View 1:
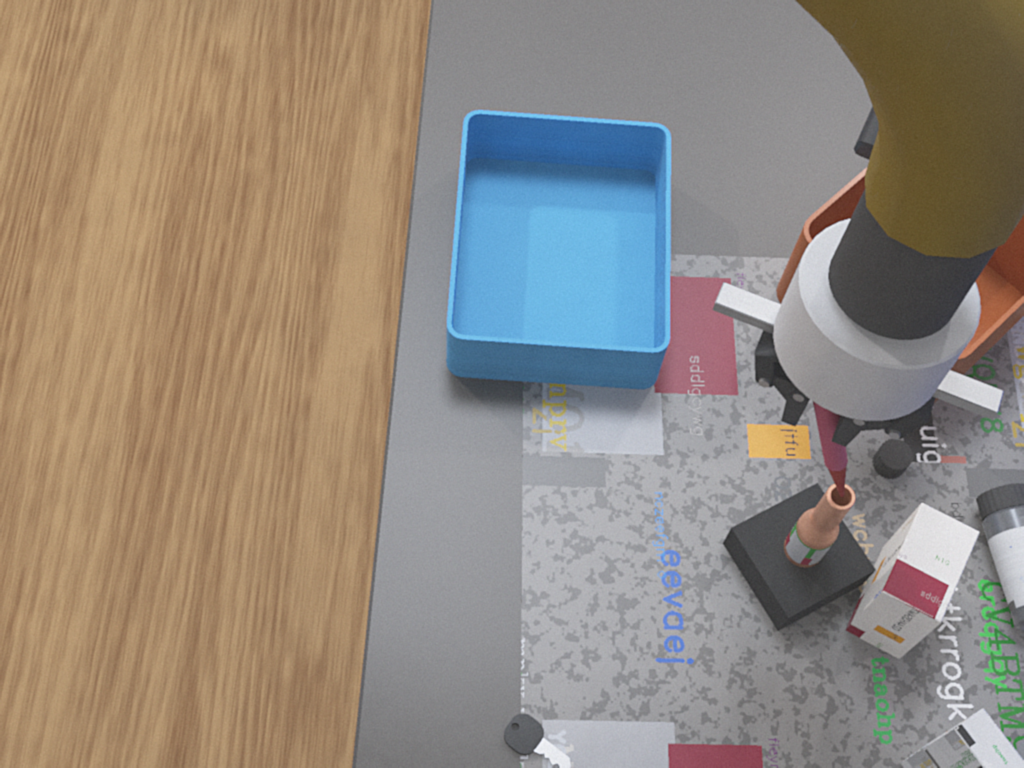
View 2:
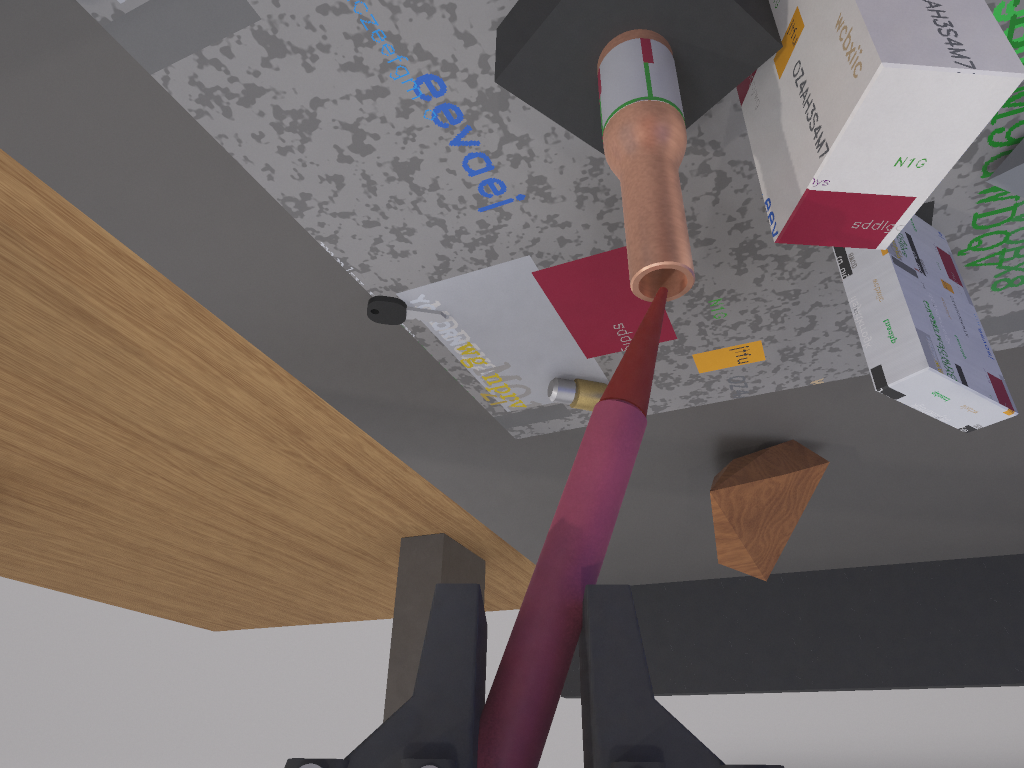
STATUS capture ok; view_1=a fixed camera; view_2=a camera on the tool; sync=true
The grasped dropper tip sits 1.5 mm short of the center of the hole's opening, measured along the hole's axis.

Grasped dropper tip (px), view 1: (842, 495)
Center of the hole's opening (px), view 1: (841, 496)
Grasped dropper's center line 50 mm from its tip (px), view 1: (832, 441)
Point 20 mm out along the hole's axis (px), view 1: (852, 480)
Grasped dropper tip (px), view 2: (663, 289)
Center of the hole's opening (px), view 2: (662, 284)
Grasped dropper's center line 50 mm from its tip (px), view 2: (591, 498)
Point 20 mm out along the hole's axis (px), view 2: (672, 363)
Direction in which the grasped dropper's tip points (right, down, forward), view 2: [0.36, -0.81, 0.47]
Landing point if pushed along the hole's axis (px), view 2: (662, 284)
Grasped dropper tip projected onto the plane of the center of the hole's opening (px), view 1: (841, 496)
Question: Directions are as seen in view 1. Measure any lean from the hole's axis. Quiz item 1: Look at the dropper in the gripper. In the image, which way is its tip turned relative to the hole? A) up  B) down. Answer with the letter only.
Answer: B
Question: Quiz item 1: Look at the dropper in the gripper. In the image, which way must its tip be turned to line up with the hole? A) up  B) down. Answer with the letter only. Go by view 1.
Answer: A
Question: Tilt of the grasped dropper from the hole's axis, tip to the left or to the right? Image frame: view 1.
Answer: Right
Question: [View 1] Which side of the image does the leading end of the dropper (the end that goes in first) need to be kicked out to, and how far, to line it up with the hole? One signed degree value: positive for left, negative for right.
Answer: 19°
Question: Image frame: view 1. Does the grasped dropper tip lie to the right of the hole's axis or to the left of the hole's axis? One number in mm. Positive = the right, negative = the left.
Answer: 0.0
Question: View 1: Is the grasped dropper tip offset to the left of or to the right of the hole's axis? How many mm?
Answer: 0.0 mm
